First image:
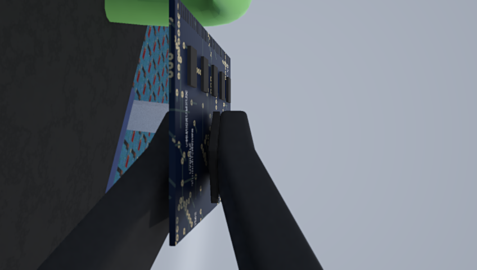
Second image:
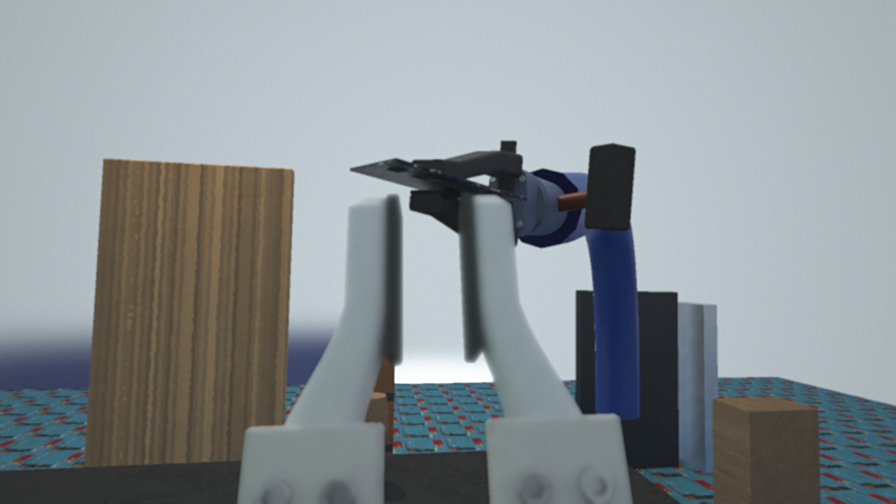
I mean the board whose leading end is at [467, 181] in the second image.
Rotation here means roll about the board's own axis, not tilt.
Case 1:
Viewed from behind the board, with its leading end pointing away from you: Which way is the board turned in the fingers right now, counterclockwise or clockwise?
counterclockwise
